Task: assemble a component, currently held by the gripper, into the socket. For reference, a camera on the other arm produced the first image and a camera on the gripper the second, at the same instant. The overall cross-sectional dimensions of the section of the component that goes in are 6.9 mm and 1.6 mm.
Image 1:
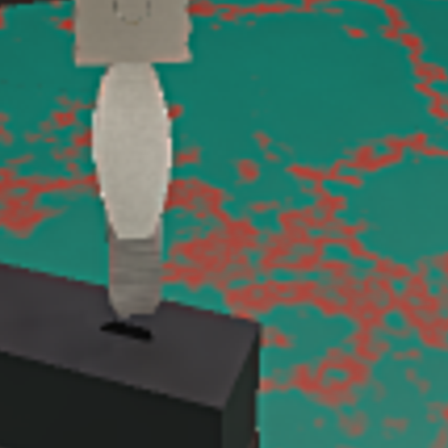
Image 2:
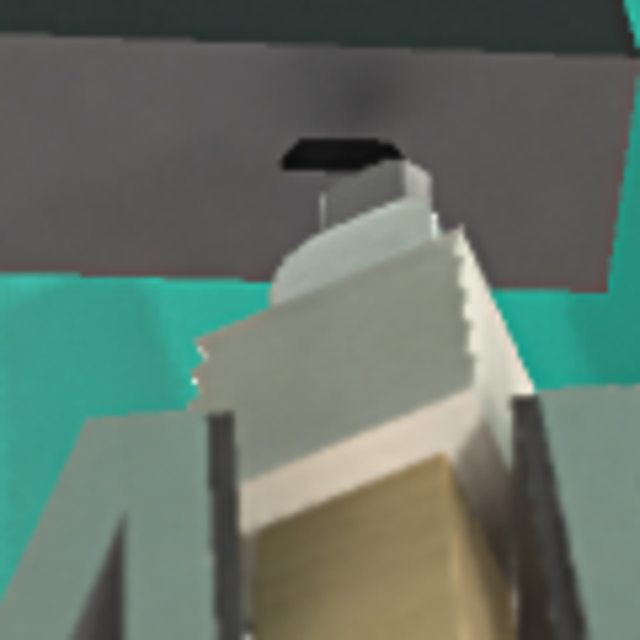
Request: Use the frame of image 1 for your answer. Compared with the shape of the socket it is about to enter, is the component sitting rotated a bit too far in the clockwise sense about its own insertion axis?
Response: No
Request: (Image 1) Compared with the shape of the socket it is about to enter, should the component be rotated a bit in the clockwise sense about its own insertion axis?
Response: Yes
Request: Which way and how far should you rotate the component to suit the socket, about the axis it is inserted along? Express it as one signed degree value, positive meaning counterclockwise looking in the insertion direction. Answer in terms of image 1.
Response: -28°
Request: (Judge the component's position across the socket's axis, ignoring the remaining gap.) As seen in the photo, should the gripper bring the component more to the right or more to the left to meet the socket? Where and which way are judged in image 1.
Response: It should bring it more to the left.
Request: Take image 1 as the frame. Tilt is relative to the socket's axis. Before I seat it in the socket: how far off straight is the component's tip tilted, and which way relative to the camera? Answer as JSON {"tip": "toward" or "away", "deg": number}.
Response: {"tip": "toward", "deg": 17}
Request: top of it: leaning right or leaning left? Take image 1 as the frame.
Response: right
